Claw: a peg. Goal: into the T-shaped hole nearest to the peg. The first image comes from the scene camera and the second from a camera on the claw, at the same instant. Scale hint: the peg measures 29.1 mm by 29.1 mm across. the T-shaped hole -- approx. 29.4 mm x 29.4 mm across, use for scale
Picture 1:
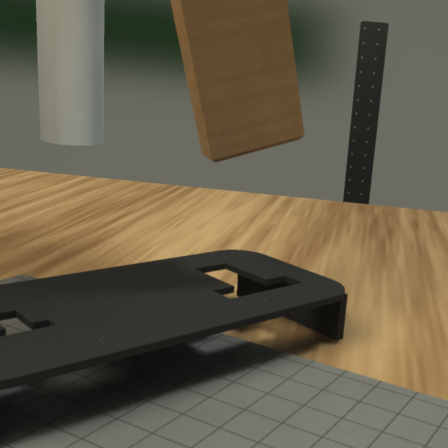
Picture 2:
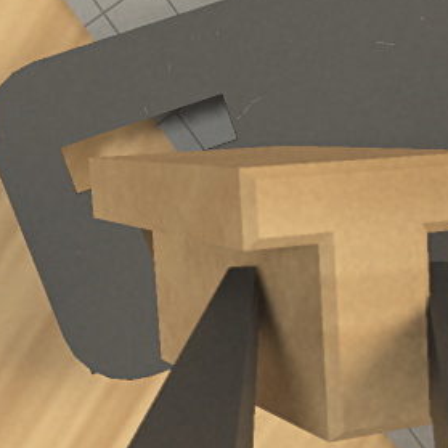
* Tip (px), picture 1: (240, 141)
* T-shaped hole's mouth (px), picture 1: (238, 277)
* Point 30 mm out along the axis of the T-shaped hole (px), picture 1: (242, 184)
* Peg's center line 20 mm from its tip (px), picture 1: (228, 74)
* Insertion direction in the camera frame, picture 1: [-0.08, 0.95, 0.31]
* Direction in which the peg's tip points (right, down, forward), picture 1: [0.13, 0.87, 0.47]
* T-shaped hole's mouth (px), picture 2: (170, 200)
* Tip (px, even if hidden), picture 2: (194, 252)
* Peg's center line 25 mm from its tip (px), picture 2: (261, 269)
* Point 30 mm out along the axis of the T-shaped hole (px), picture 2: (183, 225)
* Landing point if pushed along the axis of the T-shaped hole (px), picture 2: (174, 212)
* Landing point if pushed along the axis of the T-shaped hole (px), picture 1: (234, 275)

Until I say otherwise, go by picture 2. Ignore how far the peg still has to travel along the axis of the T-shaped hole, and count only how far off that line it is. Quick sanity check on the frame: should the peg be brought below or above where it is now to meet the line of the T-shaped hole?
Above

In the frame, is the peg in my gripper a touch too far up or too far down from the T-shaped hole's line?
down

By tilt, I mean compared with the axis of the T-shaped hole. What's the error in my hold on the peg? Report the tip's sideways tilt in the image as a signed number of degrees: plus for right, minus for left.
-15°

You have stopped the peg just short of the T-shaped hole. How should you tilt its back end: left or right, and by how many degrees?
Left, 15°

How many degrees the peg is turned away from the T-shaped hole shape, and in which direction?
16° clockwise

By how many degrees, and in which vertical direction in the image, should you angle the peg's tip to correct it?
4° up

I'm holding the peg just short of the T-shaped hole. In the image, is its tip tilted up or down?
Down
